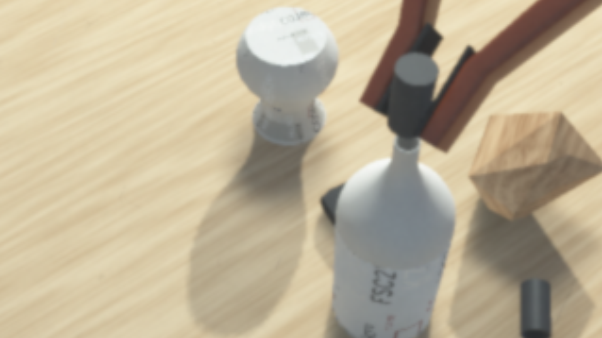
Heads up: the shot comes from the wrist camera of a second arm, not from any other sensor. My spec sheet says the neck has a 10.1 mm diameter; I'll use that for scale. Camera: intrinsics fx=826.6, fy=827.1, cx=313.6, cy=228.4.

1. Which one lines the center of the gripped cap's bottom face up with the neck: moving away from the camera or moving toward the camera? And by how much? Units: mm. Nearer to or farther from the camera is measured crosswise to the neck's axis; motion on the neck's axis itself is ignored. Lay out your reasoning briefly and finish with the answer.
Bottom at (406, 123), neck at (407, 141)
Gap along the axis ≈ 10.8 mm
Pushed straight on, it lands at (403, 142)
Its miss has a component of 1.4 px toward the camera
Scale that way ≈ 2.16 px/mm
Offset = 1.4 / 2.16 = 0.6 mm
=> Away, 0.6 mm
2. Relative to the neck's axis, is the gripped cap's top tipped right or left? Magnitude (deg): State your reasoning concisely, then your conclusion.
Bottom at (406, 123)
20 mm back along its center line: (414, 83)
If it were straight, that would be at (412, 84)
The difference has a component of 1.6 px right
At about 3.04 px/mm, that's 1.6 / 3.04 = 0.5 mm
Its top leans asin(0.5 / 20) = 1° that way, so its bottom points left
=> Right, 1°
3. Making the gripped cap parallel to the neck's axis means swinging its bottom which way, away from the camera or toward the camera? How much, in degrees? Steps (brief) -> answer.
If it were straight, the gripped cap would be seen about 40° from end-on
It's seen about 42° from end-on
Its top leans 42 - 40 = 2° away from the camera, so its bottom points toward the camera
=> Away, 2°
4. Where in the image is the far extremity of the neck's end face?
(409, 131)
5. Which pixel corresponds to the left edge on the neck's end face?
(393, 139)
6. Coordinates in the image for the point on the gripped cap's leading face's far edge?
(409, 108)
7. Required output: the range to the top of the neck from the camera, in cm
30.3 cm
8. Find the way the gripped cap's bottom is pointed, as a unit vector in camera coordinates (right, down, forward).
[-0.04, 0.56, 0.83]
